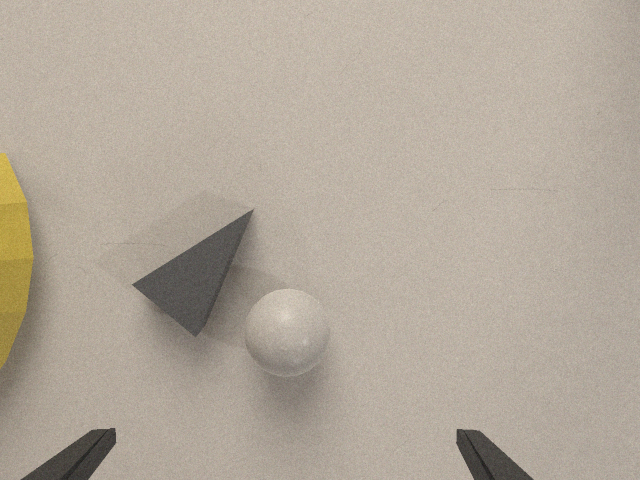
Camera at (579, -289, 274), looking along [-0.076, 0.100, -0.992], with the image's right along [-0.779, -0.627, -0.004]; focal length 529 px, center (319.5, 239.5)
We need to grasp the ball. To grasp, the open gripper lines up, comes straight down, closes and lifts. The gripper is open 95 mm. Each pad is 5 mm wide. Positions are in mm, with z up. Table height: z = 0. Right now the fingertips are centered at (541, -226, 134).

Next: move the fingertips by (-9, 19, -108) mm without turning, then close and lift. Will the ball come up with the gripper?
No.
